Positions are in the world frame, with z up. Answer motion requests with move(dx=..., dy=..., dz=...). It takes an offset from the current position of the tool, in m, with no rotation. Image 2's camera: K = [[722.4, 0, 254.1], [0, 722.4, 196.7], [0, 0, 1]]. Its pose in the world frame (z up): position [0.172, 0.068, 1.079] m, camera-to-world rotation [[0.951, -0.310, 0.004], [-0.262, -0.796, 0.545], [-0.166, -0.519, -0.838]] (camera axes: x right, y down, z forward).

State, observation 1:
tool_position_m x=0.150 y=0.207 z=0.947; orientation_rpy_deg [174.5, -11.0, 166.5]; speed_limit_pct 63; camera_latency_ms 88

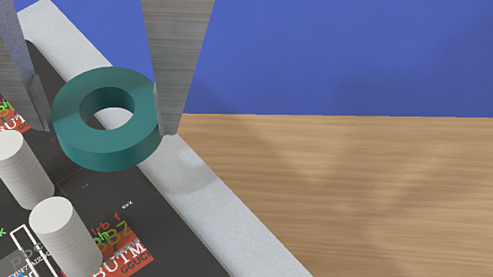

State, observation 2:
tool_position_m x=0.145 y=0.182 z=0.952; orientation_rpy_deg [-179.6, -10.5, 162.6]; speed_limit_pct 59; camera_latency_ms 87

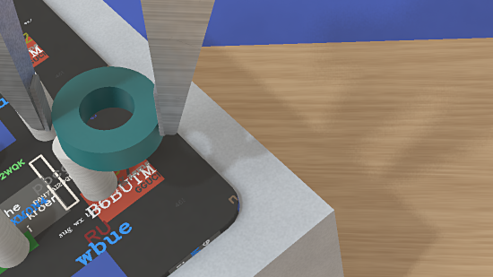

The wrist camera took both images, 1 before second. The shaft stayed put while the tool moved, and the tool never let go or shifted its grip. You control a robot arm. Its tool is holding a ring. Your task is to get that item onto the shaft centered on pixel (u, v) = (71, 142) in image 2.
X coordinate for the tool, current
0.145 m
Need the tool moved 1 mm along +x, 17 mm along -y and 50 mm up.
move(dx=0.001, dy=-0.017, dz=0.050)
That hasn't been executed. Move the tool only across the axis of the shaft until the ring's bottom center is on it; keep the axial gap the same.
move(dx=-0.013, dy=0.008, dz=0.000)
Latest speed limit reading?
59%
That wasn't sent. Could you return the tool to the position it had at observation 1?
move(dx=0.005, dy=0.025, dz=-0.005)
